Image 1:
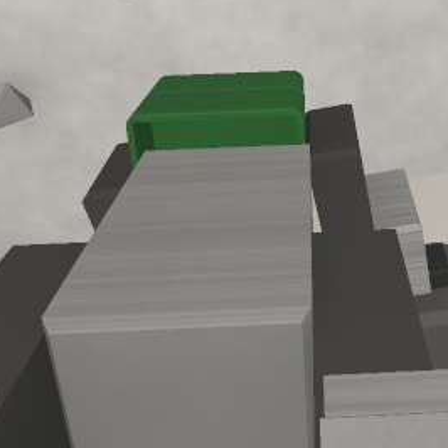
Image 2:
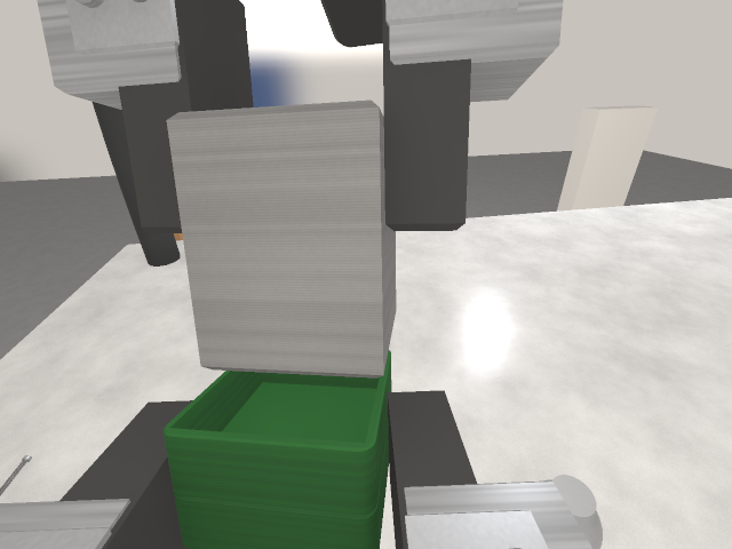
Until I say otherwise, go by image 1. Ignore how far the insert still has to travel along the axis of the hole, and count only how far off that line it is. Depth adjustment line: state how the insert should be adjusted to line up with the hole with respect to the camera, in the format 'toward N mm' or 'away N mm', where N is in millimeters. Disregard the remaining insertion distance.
away 2 mm

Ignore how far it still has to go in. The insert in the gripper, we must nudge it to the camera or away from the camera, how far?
Away from the camera, 2 mm.

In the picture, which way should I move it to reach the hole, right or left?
left
